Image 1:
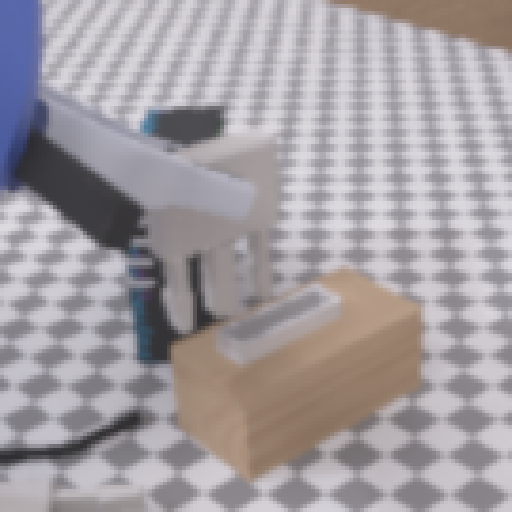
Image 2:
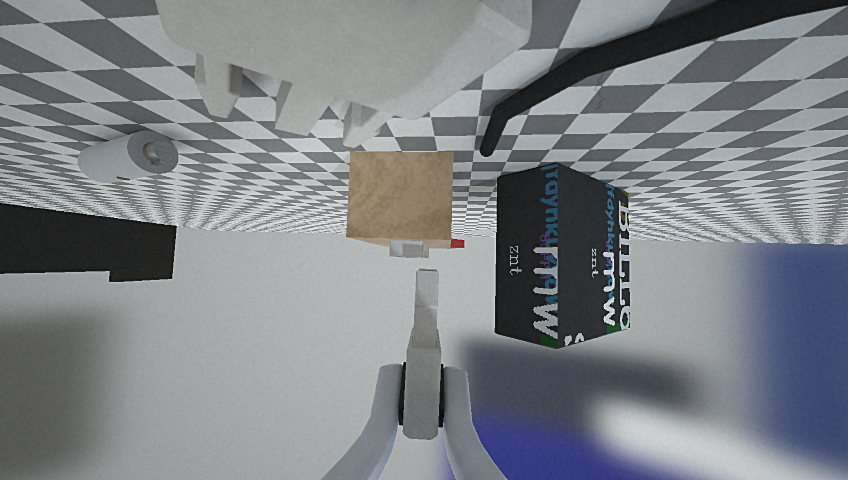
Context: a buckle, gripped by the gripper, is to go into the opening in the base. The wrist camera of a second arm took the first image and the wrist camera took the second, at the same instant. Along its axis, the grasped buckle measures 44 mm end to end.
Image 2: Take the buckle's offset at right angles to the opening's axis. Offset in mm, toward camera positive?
13.6 mm
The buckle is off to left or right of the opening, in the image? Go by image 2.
Right
